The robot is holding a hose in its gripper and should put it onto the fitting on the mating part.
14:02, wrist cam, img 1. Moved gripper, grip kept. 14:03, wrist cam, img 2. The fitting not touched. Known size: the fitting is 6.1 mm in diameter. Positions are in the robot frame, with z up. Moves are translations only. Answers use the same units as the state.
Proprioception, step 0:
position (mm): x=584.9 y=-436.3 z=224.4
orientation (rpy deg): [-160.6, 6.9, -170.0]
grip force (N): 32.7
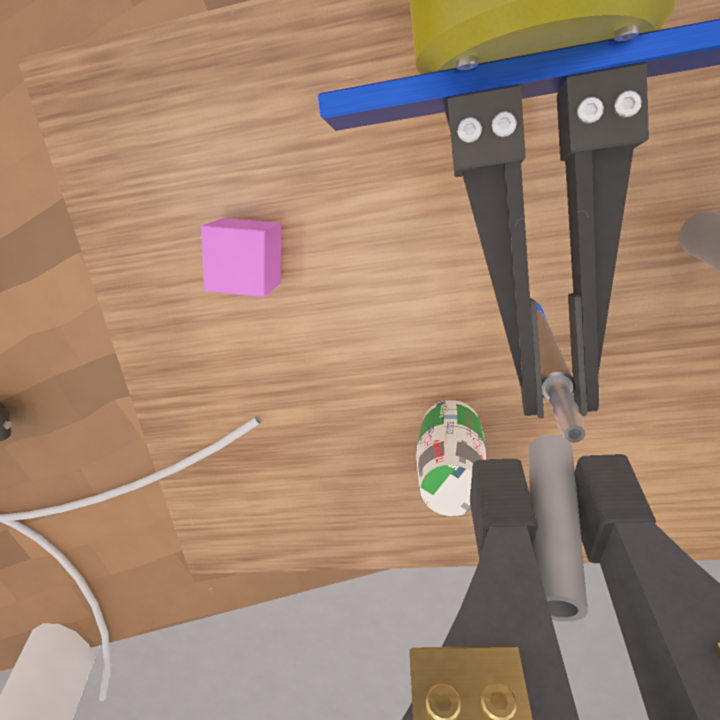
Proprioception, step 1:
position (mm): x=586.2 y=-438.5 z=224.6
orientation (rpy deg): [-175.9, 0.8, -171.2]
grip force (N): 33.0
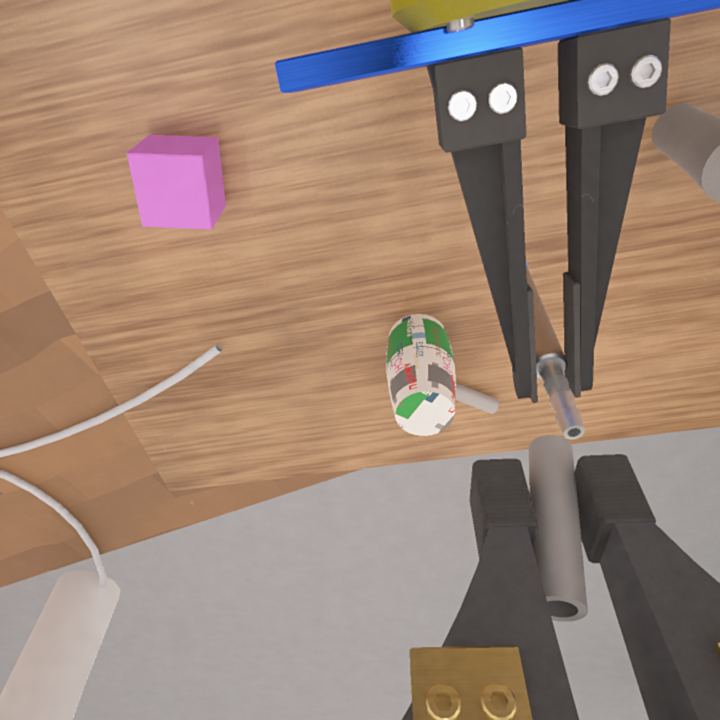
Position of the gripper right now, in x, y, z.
x=586.2 y=-438.5 z=224.6
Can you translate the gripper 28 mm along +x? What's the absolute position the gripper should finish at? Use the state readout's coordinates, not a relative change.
x=614.2 y=-438.5 z=224.6
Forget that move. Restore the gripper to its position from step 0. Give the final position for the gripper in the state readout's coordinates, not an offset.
x=584.9 y=-436.3 z=224.4
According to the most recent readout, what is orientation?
[-175.9, 0.8, -171.2]
